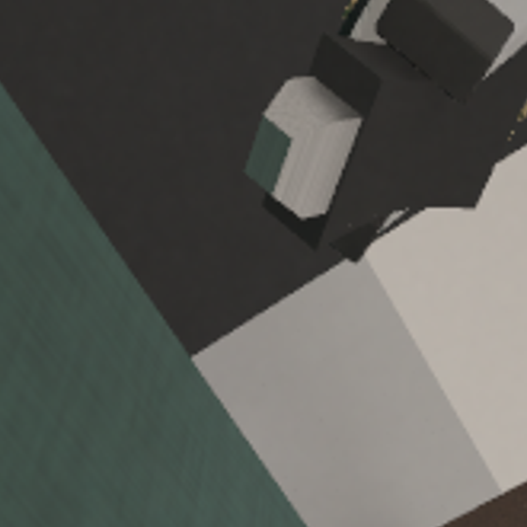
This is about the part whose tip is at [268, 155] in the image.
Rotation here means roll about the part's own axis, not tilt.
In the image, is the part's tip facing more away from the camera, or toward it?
toward
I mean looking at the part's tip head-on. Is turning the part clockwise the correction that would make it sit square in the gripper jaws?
yes
